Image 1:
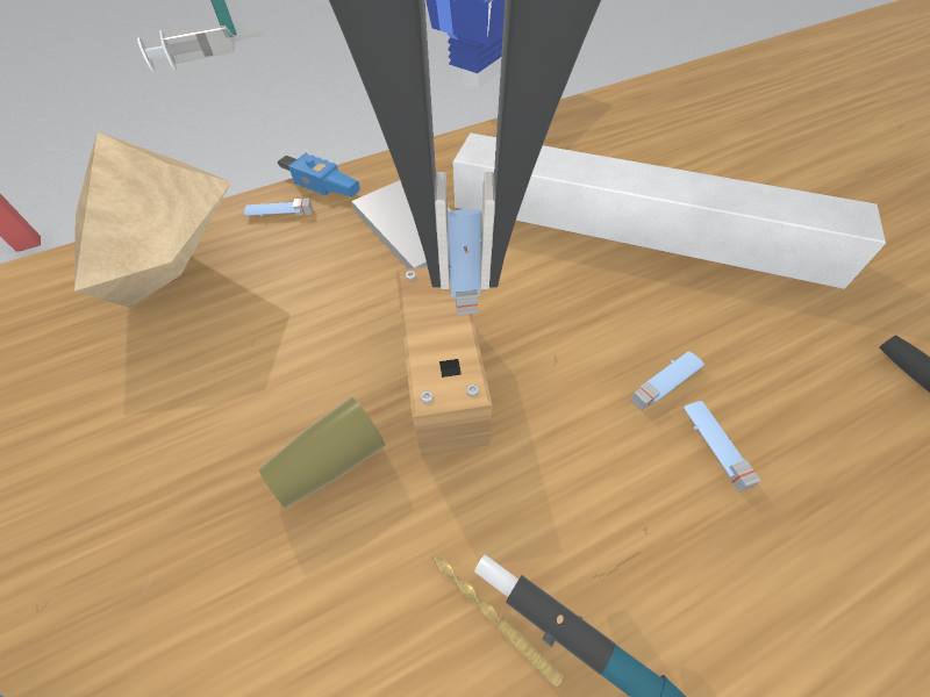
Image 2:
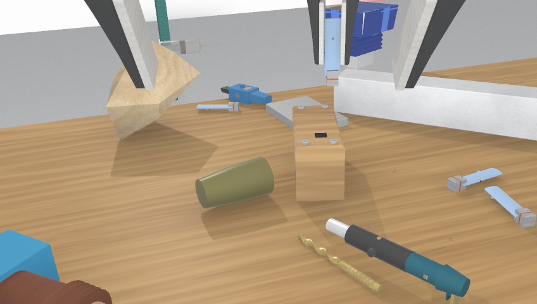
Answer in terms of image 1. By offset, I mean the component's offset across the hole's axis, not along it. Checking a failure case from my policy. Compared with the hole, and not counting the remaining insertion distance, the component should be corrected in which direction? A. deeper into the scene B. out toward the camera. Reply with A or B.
B
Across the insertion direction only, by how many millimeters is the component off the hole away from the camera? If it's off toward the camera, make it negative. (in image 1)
+3.1 mm
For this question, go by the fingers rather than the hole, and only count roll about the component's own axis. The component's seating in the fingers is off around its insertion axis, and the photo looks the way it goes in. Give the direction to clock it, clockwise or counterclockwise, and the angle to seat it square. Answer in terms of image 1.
clockwise, 8°
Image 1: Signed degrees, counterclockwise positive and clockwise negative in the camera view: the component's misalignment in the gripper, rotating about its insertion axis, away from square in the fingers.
8°
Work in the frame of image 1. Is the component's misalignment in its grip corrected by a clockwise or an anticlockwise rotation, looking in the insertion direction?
Clockwise
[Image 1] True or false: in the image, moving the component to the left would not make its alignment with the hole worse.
True
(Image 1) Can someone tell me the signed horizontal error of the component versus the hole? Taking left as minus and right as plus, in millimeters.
+5.9 mm
